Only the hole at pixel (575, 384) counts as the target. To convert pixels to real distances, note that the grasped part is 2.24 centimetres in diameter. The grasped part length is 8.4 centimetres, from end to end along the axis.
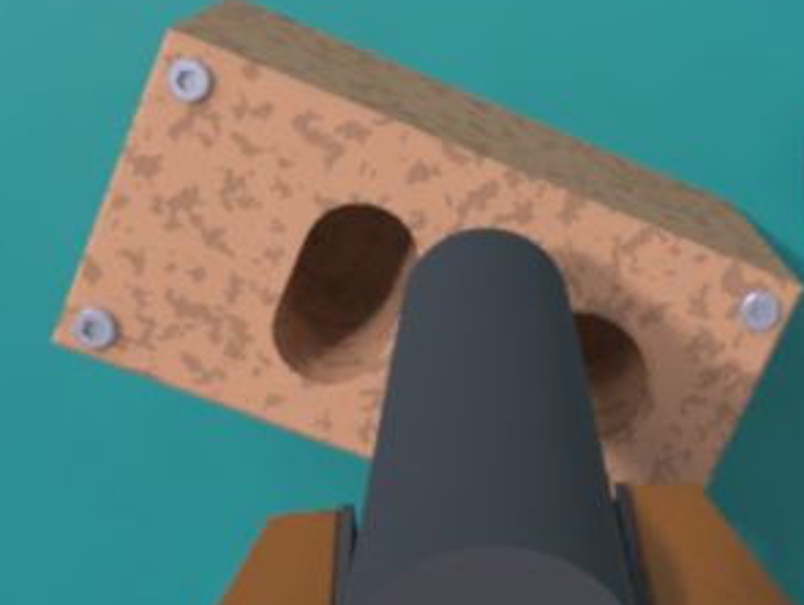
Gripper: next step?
Shift the grasped part 11.0 mm right and 21.9 mm away from the camera. Then guide it straight in.

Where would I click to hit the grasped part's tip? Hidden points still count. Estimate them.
[485, 308]

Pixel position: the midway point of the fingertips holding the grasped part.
[486, 521]

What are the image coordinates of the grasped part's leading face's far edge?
[499, 385]

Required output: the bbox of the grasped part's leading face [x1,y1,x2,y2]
[402, 227, 569, 386]

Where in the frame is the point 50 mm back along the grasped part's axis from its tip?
[488, 473]

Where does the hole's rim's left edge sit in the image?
[503, 396]

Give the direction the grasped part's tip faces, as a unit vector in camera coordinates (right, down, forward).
[-0.04, -0.22, 0.97]

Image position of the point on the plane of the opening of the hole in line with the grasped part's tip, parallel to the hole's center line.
[482, 261]
